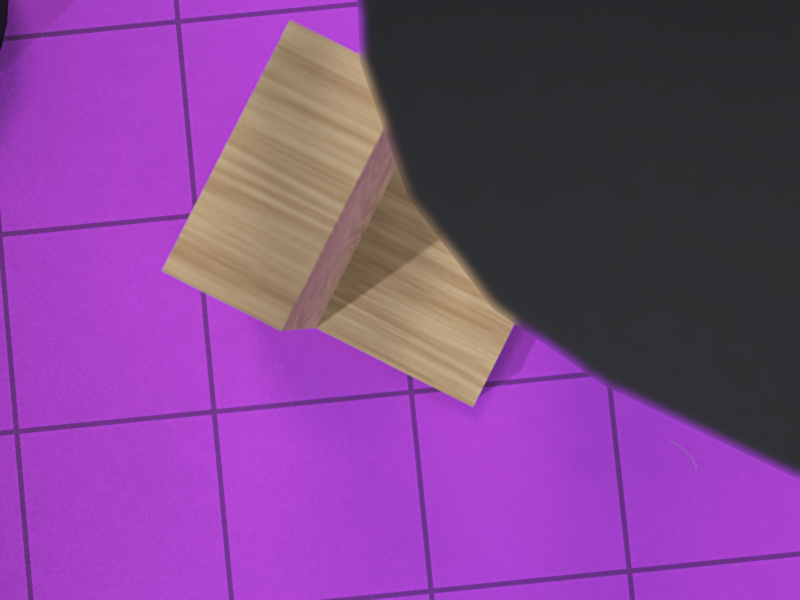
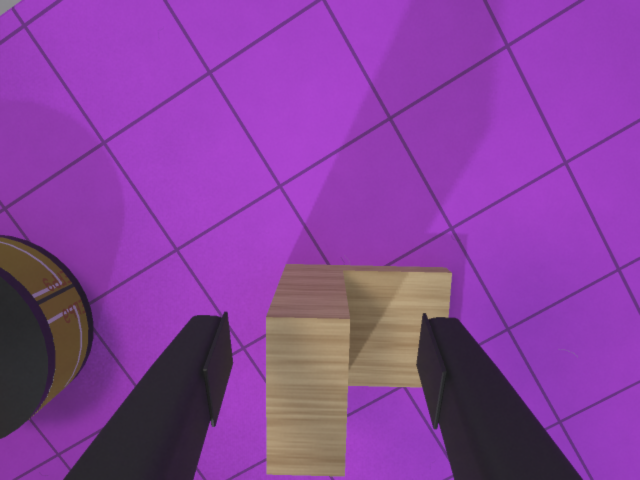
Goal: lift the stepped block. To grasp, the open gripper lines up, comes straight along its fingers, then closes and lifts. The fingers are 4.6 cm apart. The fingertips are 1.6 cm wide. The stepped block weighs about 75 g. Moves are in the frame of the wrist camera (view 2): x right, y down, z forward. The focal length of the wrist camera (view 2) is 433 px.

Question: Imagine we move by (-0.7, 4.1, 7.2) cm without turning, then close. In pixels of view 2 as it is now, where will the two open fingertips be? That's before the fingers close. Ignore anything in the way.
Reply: (250, 399) and (362, 400)

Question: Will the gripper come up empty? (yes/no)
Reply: no
